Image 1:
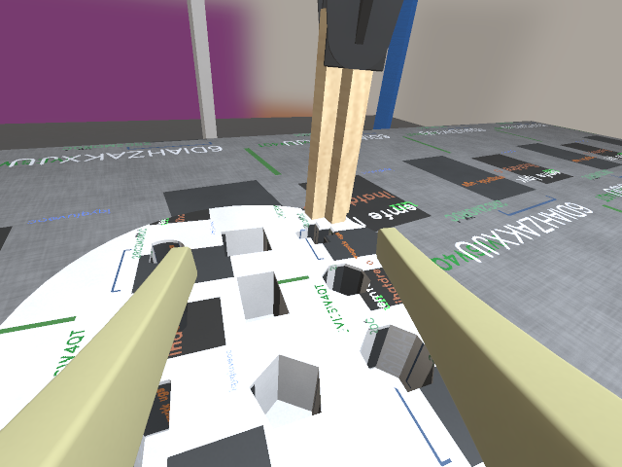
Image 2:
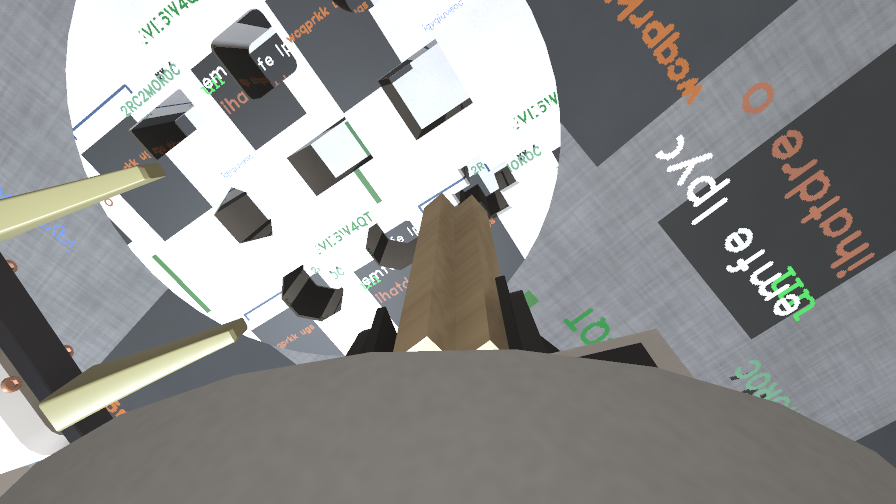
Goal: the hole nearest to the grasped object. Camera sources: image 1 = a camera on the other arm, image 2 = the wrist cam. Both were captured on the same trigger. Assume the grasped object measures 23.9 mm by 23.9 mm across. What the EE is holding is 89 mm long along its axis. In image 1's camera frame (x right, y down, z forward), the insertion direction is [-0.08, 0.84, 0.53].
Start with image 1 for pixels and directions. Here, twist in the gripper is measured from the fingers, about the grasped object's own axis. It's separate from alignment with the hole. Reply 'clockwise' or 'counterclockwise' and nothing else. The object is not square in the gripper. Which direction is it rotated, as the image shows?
counterclockwise
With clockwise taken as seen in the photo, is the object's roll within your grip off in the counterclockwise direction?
Yes
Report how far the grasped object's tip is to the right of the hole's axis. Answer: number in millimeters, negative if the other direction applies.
+5.7
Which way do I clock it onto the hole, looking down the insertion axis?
Clockwise
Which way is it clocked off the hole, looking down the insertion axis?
Counterclockwise
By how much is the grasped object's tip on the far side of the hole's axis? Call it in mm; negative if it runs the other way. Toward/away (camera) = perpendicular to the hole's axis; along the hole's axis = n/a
-13.6
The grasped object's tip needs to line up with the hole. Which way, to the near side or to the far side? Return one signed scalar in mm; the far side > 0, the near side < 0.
+13.6
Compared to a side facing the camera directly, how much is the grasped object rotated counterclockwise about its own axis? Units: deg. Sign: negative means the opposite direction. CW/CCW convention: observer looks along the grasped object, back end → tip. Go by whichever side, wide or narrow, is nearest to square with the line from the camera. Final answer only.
+34
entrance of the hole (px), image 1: (315, 232)
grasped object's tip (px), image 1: (326, 212)
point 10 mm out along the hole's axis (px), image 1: (316, 218)
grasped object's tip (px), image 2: (454, 223)
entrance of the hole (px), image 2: (485, 188)
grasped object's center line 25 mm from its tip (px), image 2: (454, 250)
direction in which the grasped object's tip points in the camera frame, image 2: [0.02, -0.40, 0.92]
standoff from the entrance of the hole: 22.0 mm
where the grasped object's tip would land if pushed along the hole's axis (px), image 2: (454, 205)
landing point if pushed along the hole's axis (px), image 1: (322, 244)
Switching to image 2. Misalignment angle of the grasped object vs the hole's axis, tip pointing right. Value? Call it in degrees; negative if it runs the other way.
0
